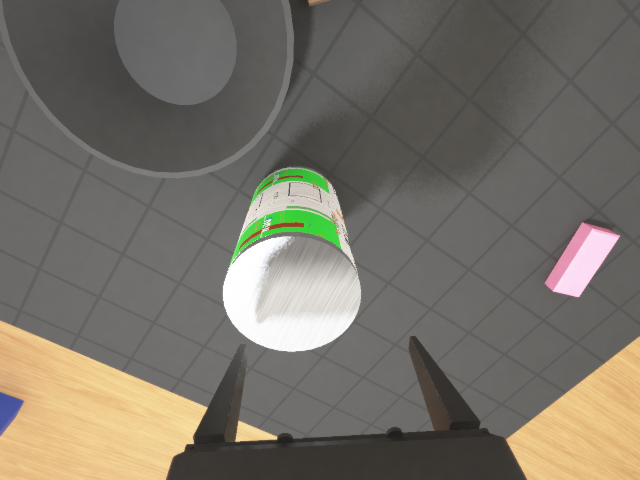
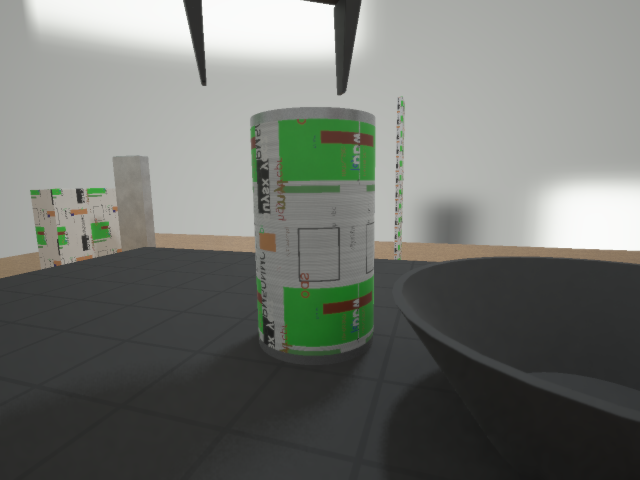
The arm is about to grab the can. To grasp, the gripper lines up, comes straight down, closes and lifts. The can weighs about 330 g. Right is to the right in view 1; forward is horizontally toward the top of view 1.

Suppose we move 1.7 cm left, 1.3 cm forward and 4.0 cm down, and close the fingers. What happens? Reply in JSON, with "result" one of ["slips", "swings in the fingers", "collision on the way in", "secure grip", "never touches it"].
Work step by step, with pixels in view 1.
Open fingertips: [222, 279] and [361, 274]
Their height above the table: 10.0 cm
Way in: clear.
The fingers overlap it by 2.2 cm from their tips.
Width at the pads: 6.5 cm
Once gripped, the pads press on it head-on.
Weight: about 330 g
Center of mass: [294, 242], 0.1 cm horizontally from the middle of where it's gripped
The pads can hold that.
Answer: {"result": "secure grip"}

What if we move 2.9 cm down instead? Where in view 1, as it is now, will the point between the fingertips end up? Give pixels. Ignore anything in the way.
[324, 308]

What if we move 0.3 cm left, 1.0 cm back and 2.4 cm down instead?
[318, 330]

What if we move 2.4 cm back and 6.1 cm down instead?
[321, 309]

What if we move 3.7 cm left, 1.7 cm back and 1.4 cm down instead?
[254, 357]

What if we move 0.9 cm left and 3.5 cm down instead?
[306, 301]

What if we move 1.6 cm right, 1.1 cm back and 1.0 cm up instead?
[364, 380]

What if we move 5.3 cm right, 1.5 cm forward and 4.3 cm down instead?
[421, 268]
